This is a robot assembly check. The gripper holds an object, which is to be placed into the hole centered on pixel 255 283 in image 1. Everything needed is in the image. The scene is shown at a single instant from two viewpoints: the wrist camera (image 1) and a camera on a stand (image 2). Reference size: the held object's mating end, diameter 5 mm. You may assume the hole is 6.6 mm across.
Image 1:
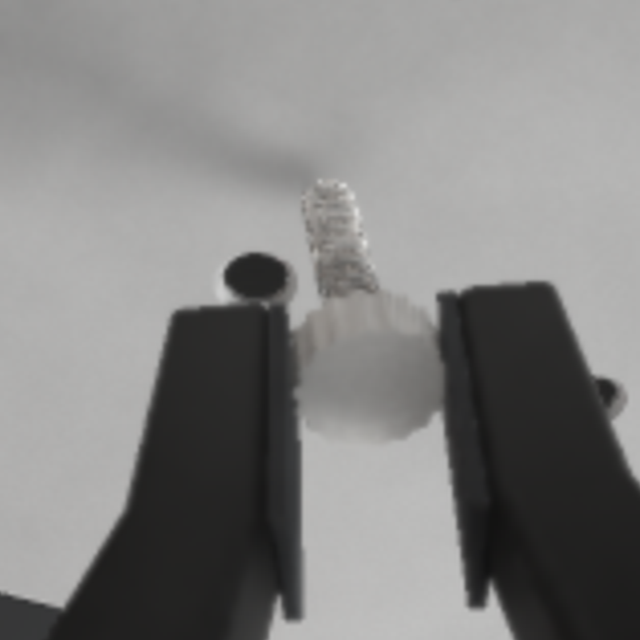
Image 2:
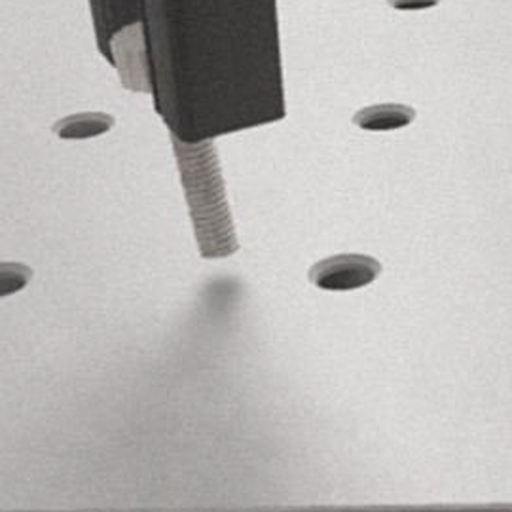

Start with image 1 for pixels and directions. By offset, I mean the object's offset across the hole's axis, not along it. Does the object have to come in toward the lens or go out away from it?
out

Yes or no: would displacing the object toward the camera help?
No

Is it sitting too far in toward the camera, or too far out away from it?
Too far in toward the camera

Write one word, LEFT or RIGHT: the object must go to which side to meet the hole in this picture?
LEFT

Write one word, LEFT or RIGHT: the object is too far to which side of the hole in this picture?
RIGHT

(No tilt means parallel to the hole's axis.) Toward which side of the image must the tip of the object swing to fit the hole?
Right

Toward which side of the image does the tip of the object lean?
Left

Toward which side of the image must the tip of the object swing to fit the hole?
Right

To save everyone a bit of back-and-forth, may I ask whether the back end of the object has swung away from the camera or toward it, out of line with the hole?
Toward

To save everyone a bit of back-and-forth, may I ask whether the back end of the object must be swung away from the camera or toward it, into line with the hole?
Away

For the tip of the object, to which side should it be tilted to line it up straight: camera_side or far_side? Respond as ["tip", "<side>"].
["tip", "camera_side"]
